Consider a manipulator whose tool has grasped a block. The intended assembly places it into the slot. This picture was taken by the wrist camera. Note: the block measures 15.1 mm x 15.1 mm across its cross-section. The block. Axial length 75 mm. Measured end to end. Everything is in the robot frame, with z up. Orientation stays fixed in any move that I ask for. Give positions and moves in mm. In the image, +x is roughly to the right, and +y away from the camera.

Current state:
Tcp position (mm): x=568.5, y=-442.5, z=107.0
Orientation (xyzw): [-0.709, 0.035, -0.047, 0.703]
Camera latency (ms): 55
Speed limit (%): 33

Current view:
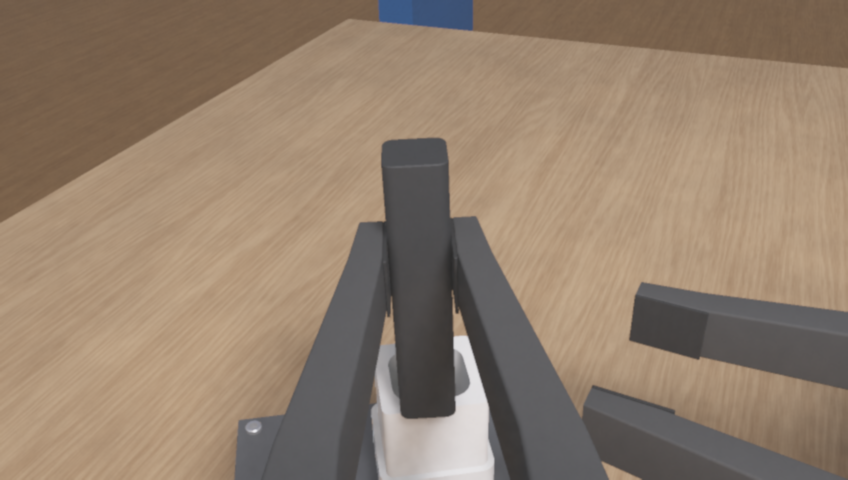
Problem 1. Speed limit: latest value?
33%
